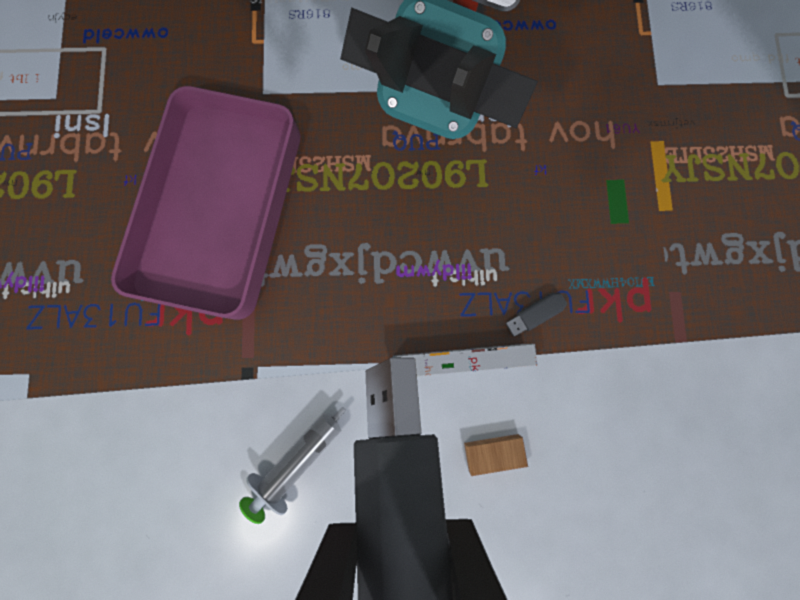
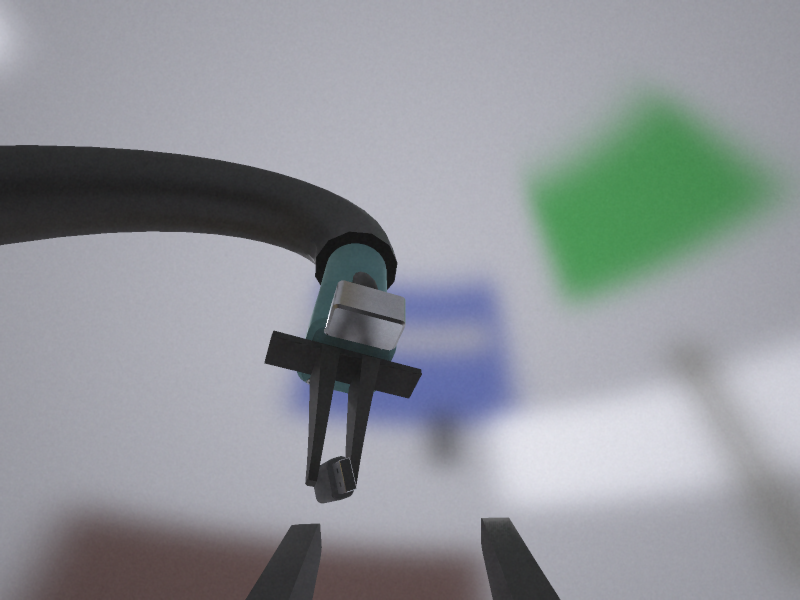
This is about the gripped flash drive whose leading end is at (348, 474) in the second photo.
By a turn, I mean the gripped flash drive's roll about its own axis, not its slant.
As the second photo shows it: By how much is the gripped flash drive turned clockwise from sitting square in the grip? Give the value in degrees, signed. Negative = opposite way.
-26
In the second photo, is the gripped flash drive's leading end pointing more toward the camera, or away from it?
toward
